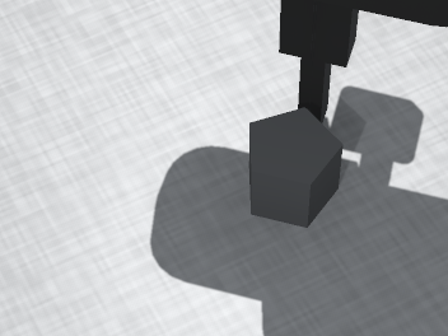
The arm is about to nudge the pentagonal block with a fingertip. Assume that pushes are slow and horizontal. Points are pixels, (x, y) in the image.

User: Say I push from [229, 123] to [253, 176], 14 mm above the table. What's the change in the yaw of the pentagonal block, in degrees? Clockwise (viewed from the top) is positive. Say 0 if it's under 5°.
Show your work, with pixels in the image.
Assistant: In the image, it goes mostly down.
The center of mass is at [290, 168]. Projected to the push's height, it's at [290, 173].
The push's line passes left of the center of mass.
Pushing down, left of the center of mass, turns it counterclockwise.
Answer: -30
